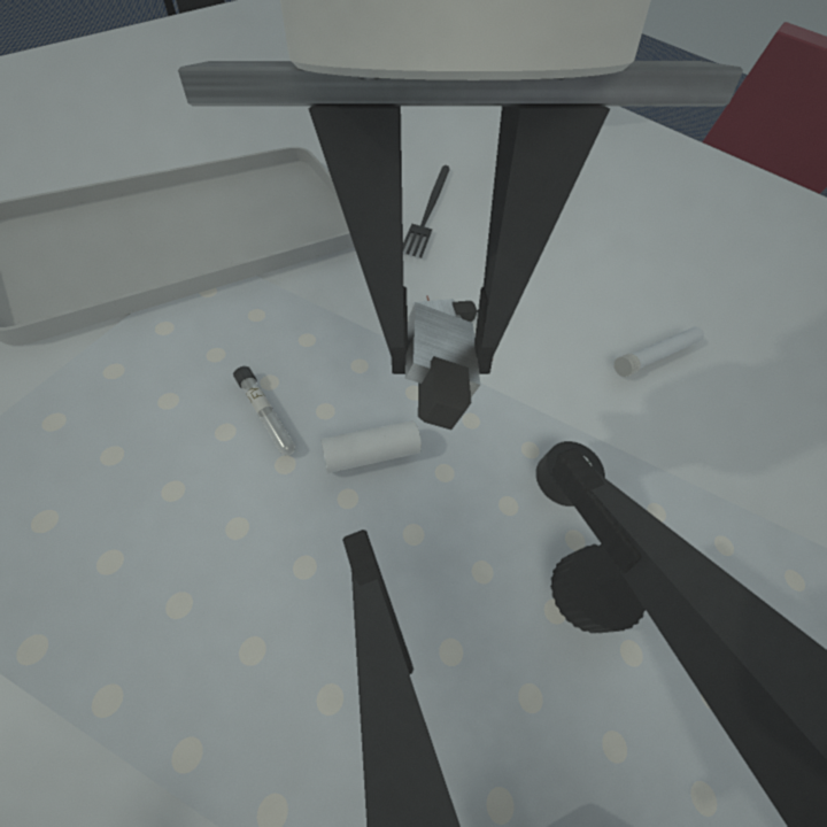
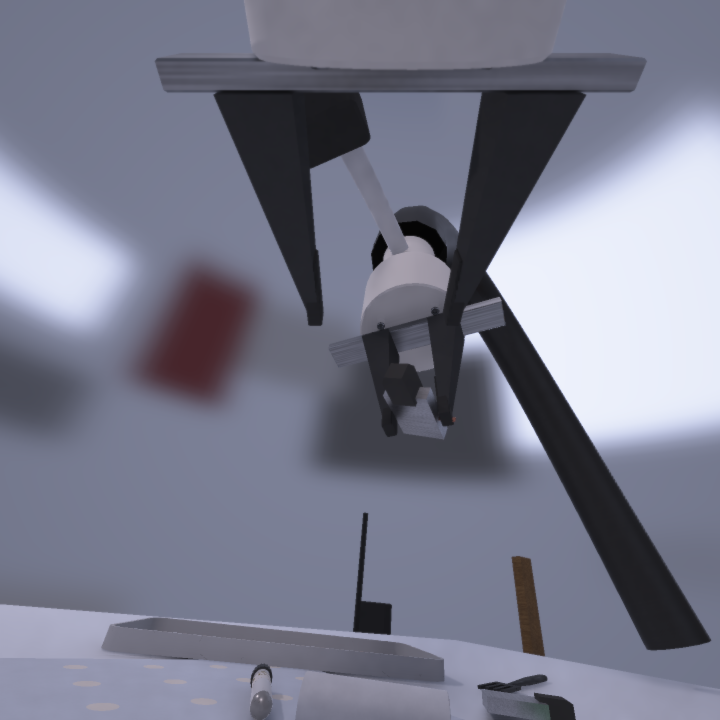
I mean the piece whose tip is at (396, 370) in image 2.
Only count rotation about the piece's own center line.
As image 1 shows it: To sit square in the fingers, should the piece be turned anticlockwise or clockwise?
anticlockwise
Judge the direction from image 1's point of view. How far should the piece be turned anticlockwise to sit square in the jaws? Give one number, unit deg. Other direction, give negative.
22.3
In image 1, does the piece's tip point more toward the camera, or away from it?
toward
